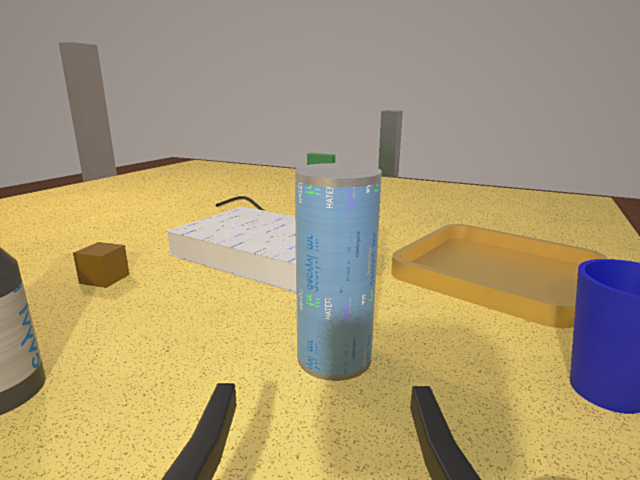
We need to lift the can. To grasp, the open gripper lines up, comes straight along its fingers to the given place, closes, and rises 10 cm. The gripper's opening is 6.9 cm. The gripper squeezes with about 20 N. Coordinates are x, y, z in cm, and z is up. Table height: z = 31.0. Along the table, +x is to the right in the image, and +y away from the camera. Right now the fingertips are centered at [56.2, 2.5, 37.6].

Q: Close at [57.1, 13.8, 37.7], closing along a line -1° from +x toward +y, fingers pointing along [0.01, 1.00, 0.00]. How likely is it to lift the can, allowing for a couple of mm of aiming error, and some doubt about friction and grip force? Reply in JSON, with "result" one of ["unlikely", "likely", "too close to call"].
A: {"result": "too close to call"}
